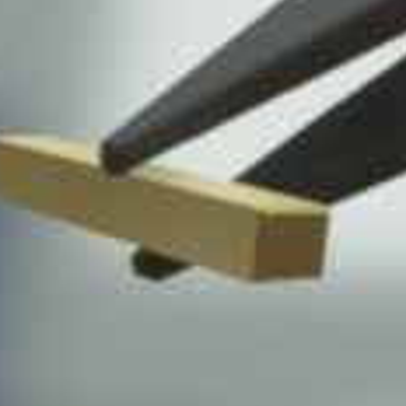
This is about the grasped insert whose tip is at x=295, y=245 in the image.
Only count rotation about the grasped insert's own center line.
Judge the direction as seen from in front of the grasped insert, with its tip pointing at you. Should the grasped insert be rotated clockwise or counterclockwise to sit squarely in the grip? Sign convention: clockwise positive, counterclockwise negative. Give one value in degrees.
-26
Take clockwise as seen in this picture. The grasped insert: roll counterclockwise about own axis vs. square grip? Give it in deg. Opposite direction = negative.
-26
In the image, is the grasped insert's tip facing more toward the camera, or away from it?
toward
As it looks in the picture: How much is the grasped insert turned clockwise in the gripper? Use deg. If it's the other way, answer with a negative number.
+26
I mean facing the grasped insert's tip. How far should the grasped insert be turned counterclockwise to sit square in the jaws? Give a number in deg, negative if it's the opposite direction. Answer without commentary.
+26
